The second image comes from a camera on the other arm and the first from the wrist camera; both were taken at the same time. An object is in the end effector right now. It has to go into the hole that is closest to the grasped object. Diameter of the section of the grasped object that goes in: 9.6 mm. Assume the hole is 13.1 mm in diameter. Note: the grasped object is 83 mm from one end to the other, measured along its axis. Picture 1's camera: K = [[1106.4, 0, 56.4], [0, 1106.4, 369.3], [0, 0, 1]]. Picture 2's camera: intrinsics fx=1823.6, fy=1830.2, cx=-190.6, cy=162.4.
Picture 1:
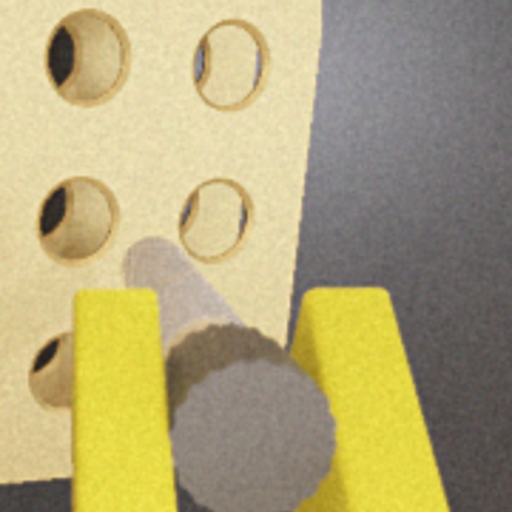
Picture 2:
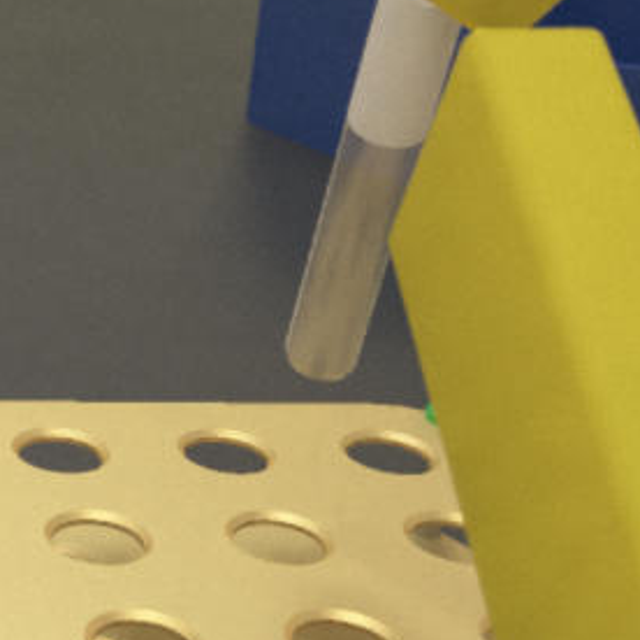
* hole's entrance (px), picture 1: [78, 222]
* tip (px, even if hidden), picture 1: [153, 268]
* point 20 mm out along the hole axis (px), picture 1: [130, 244]
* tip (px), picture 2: [319, 357]
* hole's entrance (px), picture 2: [279, 537]
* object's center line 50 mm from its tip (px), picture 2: [404, 63]
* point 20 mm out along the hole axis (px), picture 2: [297, 408]
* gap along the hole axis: 27.4 mm
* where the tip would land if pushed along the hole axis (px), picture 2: [293, 535]
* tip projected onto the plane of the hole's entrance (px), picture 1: [80, 235]
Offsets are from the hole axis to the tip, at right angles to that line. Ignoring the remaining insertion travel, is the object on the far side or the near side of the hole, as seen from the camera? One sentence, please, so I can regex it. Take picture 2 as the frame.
It is on the far side.
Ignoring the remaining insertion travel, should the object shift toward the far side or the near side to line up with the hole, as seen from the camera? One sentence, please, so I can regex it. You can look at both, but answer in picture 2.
It should shift toward the near side.
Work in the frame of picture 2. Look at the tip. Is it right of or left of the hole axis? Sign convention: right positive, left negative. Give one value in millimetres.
1.9
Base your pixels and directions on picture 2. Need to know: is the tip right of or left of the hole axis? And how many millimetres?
right, 1.9 mm
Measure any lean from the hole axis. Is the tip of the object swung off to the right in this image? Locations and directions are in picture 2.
No.
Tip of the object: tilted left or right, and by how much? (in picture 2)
Left by 5.5°
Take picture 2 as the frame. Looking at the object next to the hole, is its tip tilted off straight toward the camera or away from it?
Its tip is tilted off away from the camera.
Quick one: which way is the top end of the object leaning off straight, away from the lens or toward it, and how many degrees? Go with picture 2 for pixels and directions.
Toward the lens, 21.1°
